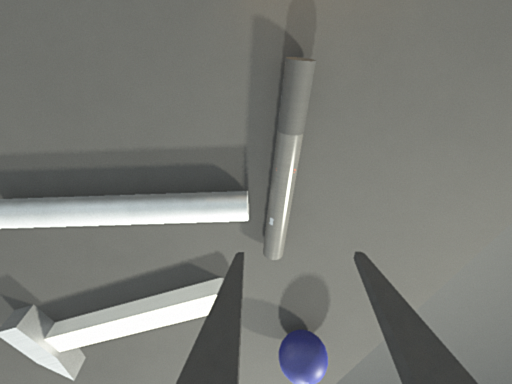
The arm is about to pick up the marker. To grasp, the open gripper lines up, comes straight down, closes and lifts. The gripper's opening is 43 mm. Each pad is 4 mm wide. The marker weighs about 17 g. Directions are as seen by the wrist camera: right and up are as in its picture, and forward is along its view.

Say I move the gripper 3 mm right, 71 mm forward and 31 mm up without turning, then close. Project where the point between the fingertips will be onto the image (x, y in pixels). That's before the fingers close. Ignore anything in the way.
(286, 181)

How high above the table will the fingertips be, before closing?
16 mm

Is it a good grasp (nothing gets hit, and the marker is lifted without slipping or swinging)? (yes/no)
no

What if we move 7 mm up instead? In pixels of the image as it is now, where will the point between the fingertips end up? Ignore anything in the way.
(298, 236)

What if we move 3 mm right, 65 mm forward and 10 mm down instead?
(287, 247)

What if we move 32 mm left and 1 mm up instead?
(216, 253)

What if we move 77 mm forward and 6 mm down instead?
(281, 238)

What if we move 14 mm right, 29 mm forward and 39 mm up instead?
(319, 162)

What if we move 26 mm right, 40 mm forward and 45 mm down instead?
(336, 322)

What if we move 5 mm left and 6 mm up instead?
(285, 239)
